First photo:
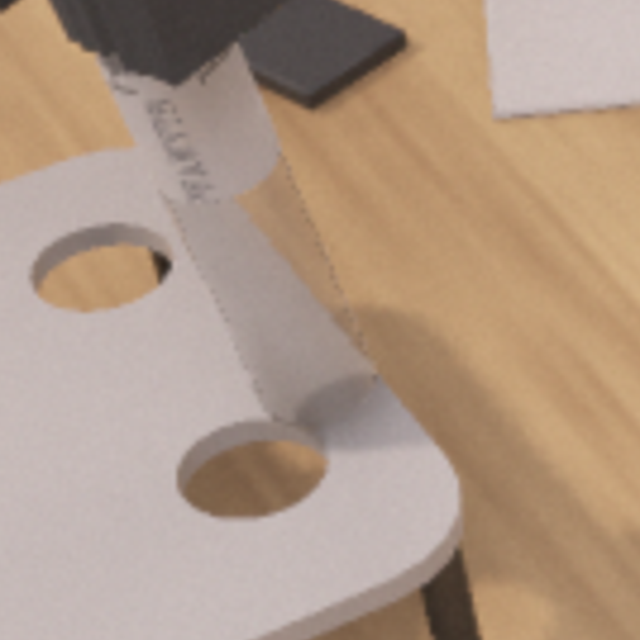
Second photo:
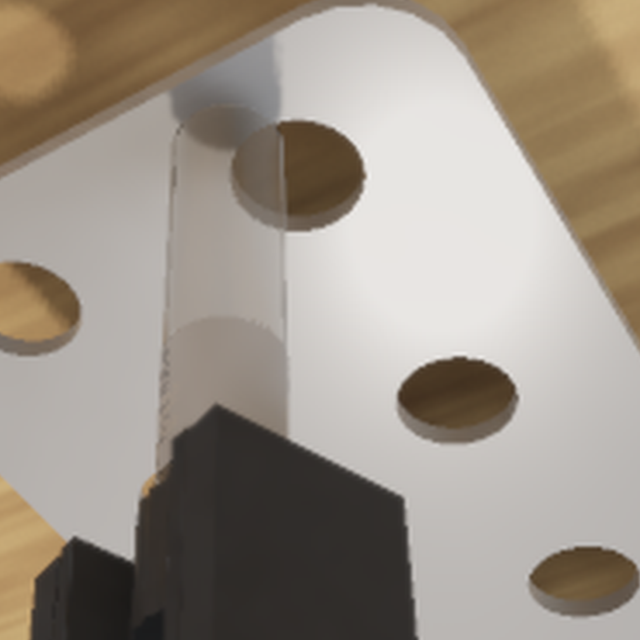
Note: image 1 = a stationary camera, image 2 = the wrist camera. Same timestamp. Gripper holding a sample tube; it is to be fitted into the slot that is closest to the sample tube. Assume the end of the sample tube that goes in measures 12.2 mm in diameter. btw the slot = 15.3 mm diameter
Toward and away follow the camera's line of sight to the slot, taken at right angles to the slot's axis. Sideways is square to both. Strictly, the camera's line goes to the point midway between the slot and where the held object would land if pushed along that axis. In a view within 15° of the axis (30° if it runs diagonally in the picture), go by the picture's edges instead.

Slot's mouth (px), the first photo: (252, 468)
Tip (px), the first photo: (321, 390)
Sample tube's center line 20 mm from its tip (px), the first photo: (256, 247)
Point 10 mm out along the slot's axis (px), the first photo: (231, 395)
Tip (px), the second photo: (227, 143)
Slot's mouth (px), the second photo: (297, 177)
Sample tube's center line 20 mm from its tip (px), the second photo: (225, 276)
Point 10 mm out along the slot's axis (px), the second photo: (294, 231)
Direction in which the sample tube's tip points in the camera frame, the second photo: [0.04, -0.79, 0.62]
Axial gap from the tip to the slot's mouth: 3.5 mm
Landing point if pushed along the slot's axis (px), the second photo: (229, 125)
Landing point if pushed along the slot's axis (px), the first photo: (327, 416)

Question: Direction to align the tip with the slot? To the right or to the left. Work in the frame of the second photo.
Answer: Right

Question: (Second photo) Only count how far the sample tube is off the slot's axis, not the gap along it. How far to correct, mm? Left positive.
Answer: -8.0 mm

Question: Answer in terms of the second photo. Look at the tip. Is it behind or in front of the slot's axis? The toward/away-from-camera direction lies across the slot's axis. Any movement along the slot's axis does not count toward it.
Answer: In front

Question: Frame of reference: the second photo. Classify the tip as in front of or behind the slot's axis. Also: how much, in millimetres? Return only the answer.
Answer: In front, 6.3 mm

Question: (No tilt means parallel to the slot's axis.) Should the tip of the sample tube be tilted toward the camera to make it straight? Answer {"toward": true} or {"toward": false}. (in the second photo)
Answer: {"toward": false}

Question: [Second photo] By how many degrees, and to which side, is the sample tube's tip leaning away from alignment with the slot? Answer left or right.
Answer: 3 degrees, left

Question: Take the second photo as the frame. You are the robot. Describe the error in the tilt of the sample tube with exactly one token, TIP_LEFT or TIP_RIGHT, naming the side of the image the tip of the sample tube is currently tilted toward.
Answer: TIP_LEFT

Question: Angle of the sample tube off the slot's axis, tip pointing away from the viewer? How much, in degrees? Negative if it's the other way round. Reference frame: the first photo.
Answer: +1

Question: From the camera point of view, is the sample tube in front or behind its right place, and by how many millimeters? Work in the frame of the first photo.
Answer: Behind, 5.4 mm
